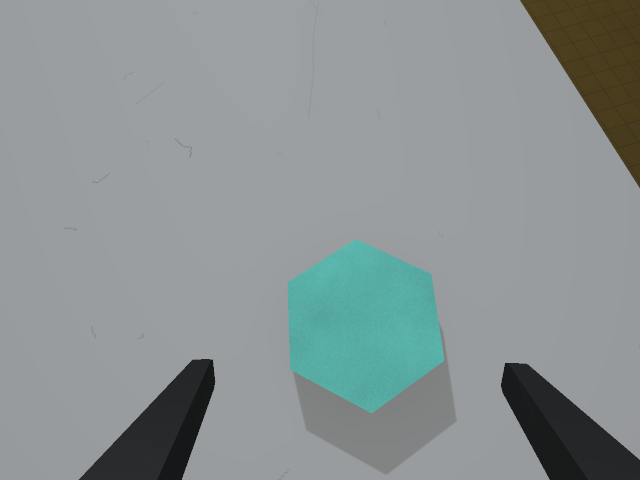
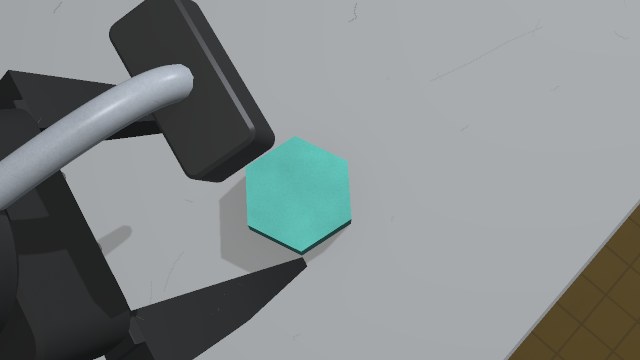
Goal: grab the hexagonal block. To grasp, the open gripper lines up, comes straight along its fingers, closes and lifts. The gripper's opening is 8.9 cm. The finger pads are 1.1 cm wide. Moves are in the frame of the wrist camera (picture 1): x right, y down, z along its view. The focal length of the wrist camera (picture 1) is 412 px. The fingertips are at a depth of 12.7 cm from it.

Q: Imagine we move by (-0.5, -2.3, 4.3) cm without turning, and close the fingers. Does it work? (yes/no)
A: yes

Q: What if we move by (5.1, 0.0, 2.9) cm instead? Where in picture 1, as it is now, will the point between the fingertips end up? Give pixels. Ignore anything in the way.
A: (484, 347)

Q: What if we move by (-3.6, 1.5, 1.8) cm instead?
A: (252, 399)

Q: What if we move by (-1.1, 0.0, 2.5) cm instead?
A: (321, 350)
